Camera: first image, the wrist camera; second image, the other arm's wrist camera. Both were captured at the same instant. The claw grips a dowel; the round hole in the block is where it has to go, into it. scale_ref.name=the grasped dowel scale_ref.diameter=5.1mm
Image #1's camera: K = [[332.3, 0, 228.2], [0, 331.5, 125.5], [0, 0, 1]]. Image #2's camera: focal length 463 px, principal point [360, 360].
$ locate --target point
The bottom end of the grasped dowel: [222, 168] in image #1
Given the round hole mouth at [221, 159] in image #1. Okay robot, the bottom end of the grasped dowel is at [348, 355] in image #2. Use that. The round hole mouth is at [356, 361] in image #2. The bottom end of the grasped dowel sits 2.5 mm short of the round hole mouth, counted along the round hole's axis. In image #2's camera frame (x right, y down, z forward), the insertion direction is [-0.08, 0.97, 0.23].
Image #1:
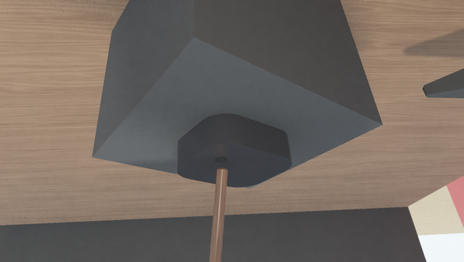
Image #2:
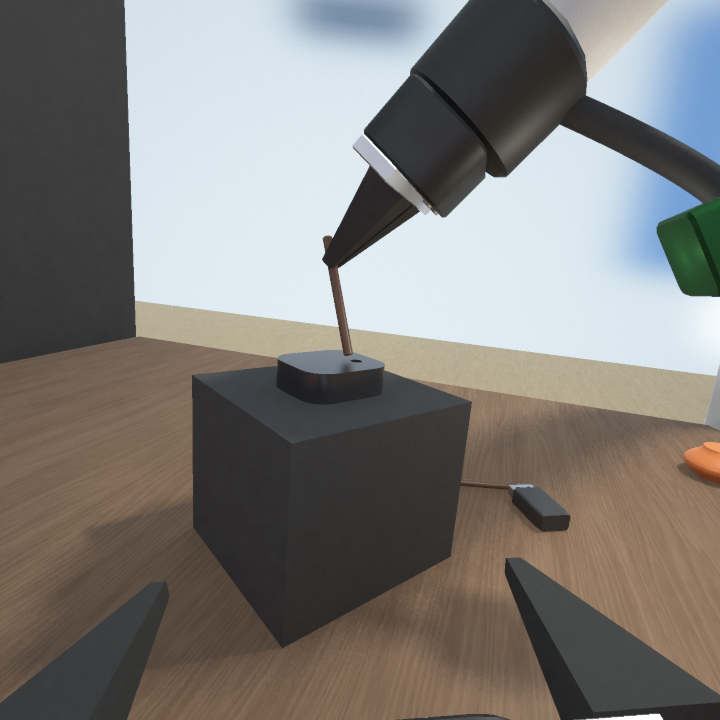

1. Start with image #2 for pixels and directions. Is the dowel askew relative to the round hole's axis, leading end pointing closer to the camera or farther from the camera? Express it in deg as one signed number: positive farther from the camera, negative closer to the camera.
-12
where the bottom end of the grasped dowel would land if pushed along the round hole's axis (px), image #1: [222, 163]
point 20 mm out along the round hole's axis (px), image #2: [359, 323]
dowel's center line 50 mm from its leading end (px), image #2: [331, 262]
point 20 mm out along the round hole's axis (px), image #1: [223, 202]
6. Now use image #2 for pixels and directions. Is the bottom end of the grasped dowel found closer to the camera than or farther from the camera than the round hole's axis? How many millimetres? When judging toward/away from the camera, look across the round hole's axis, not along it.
farther, 0.6 mm
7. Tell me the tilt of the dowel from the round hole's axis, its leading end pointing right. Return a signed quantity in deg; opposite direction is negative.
+15
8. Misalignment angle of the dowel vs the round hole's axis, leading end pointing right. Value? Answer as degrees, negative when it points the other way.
+15
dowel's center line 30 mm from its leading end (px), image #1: [217, 235]
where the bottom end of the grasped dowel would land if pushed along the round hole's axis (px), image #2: [348, 360]
